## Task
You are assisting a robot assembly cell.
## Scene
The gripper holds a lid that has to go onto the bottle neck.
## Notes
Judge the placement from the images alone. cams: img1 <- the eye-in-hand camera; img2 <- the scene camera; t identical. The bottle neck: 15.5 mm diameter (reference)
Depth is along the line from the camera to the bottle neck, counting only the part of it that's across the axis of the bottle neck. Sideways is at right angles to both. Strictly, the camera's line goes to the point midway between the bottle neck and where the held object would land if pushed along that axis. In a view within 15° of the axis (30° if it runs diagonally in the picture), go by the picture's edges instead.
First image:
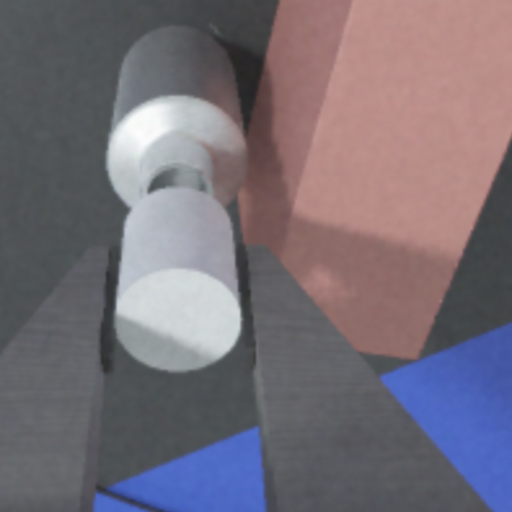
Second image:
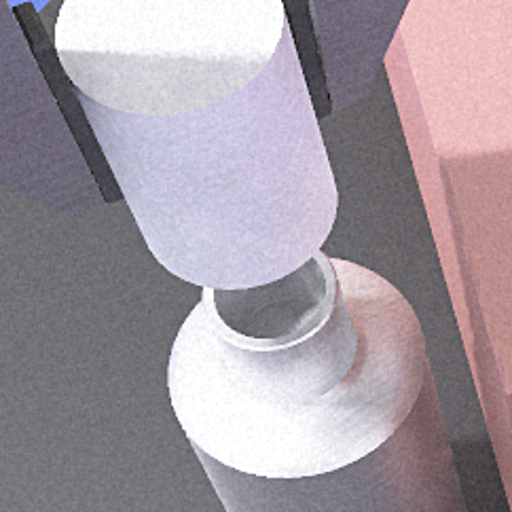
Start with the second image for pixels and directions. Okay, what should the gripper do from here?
It's lined up and straight, so push it straight on.
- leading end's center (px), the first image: [178, 234]
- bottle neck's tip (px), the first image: [177, 196]
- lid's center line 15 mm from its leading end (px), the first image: [178, 277]
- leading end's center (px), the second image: [240, 208]
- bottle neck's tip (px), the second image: [269, 290]
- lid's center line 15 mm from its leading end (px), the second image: [205, 116]
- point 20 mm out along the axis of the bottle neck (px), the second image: [228, 182]
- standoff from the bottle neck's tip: 16 mm
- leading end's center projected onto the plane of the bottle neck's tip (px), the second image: [271, 290]
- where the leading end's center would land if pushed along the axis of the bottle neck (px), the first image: [178, 196]
